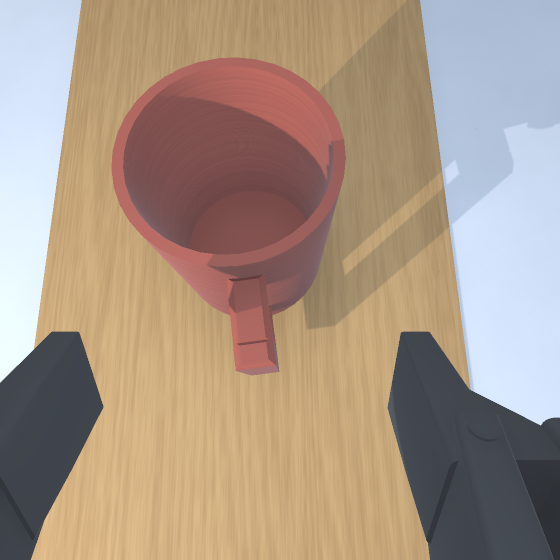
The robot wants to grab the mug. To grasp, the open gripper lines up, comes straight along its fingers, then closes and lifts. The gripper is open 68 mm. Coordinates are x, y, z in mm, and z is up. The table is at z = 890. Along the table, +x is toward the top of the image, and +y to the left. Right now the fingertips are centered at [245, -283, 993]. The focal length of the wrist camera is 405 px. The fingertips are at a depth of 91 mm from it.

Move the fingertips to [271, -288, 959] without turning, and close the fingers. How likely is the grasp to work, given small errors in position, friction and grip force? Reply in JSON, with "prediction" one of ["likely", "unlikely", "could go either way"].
{"prediction": "likely"}
